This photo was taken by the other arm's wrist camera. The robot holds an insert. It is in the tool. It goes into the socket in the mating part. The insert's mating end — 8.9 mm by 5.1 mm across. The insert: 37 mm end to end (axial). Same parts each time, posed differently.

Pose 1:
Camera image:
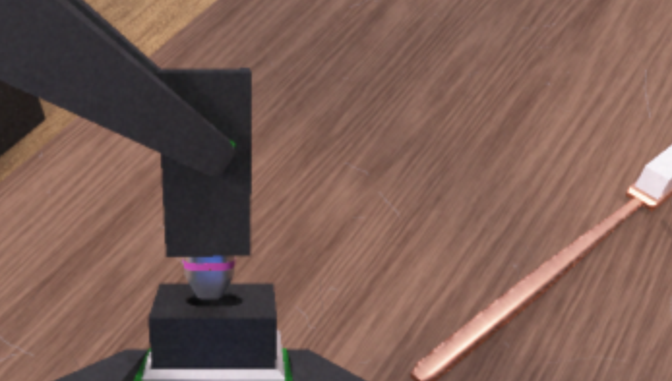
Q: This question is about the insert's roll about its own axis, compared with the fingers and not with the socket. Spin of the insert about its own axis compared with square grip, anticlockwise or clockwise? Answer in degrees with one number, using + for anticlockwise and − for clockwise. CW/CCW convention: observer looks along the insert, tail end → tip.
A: -3.0

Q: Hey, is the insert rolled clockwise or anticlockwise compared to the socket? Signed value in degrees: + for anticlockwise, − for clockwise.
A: 1.7

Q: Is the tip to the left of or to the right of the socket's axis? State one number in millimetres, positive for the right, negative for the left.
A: -0.8

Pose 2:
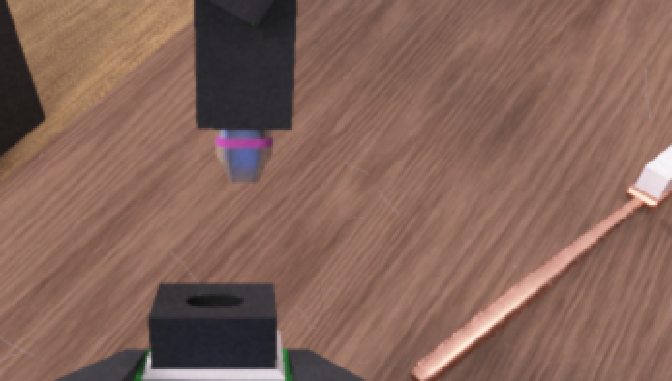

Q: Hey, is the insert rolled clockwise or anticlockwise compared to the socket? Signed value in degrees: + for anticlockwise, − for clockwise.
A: -0.4

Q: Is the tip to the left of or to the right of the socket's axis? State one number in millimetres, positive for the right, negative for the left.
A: 5.2

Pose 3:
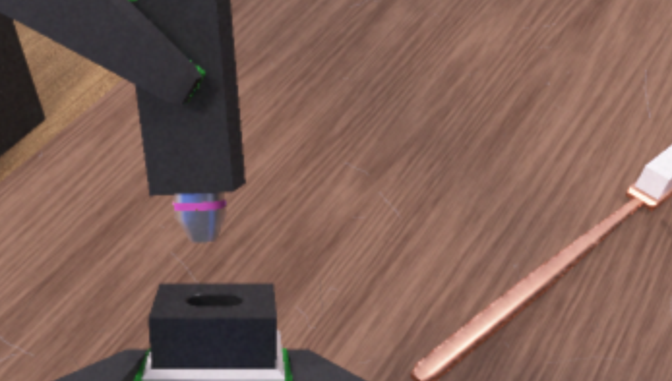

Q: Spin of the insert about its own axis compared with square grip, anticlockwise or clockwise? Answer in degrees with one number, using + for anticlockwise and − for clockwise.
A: 0.2

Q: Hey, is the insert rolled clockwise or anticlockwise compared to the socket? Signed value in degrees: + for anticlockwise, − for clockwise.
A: -13.6

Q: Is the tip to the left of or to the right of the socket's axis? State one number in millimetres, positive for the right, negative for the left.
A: -1.7

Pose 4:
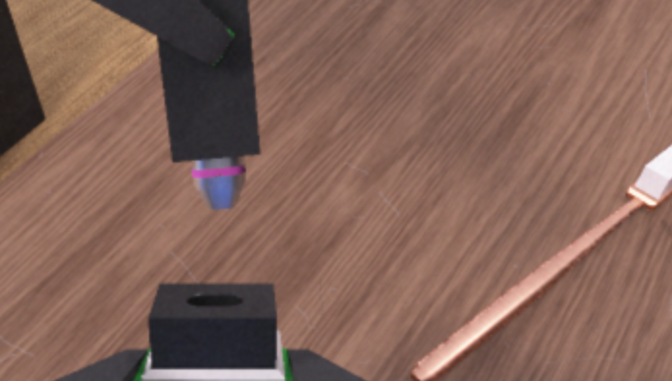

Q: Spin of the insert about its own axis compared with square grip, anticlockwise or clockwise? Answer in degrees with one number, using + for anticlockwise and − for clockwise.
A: 0.1

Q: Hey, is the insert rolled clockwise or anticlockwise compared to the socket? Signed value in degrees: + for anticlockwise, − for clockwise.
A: 0.0

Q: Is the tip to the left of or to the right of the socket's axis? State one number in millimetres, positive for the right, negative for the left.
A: 1.6

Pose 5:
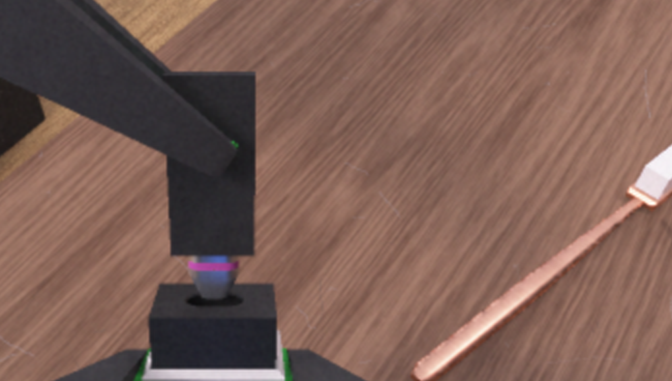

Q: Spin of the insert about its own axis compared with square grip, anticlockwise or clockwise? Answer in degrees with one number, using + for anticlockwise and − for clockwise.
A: 0.0

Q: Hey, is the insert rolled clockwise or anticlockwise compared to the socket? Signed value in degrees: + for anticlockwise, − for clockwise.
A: 0.0

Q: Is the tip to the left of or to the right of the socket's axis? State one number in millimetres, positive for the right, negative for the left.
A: 0.0

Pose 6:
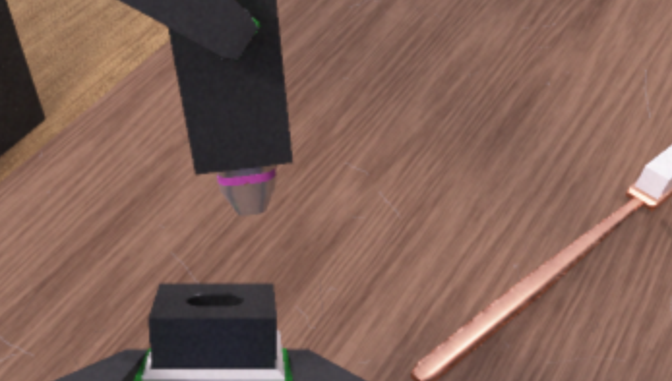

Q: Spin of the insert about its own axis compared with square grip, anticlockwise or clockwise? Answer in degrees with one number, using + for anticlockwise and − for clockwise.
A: -0.8

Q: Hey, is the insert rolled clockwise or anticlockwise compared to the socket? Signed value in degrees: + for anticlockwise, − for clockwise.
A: -1.8

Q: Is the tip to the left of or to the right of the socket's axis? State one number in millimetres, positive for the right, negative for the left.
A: 6.4

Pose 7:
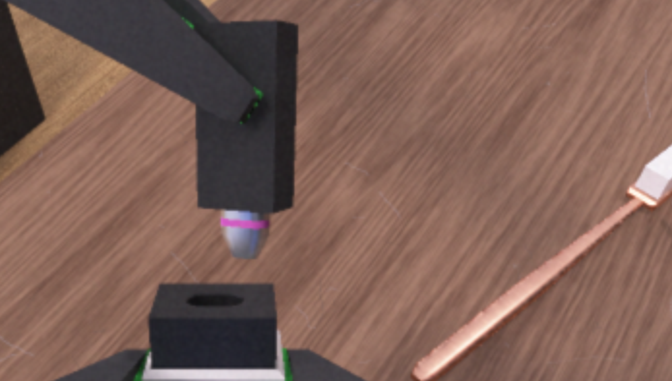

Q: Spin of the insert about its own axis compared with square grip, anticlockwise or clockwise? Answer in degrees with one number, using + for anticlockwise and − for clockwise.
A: -7.4

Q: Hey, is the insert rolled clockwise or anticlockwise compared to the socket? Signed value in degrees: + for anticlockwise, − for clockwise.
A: -26.5

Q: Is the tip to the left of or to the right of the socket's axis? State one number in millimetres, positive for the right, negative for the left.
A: 5.5

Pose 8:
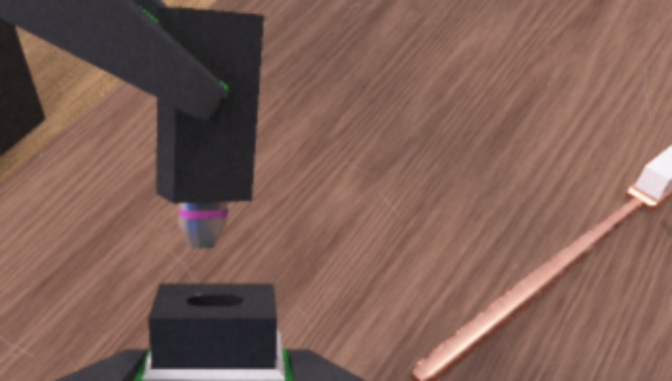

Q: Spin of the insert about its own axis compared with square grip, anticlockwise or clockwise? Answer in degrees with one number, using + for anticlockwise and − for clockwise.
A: 31.8

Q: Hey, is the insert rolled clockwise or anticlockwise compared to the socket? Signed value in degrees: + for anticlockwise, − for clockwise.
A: 26.1

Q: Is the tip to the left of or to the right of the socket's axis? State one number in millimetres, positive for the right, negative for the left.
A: -2.1
